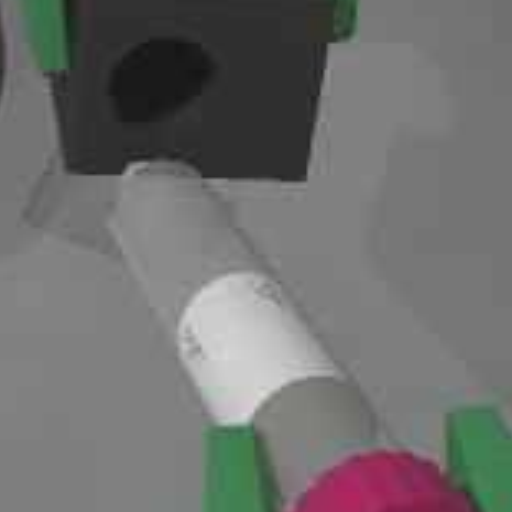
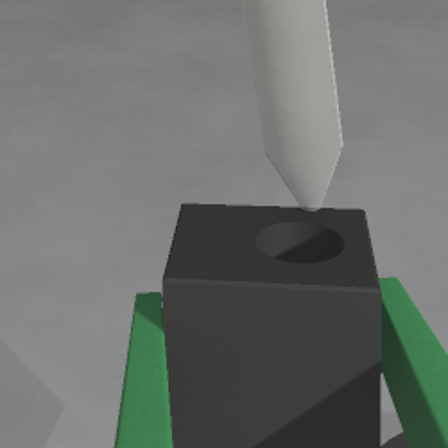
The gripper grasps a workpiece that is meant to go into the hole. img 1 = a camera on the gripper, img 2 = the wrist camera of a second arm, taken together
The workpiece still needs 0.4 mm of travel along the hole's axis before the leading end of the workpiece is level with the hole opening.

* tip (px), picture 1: (136, 173)
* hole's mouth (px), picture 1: (164, 87)
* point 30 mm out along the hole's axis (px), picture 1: (205, 219)
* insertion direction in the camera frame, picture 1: [-0.12, -0.35, 0.93]
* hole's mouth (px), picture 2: (299, 241)
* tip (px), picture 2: (311, 206)
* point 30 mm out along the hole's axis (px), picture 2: (297, 56)
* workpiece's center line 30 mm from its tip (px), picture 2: (289, 43)
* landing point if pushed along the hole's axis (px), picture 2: (311, 208)
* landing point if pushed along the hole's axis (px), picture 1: (136, 171)

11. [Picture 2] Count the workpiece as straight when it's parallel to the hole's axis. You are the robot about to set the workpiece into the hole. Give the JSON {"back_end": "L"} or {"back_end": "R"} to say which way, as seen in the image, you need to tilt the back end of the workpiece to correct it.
{"back_end": "R"}

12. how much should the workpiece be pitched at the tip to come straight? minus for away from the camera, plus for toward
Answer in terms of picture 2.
+8°

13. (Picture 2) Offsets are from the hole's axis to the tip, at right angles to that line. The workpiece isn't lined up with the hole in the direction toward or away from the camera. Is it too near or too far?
Too far

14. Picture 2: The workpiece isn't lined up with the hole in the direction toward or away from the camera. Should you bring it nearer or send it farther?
Nearer
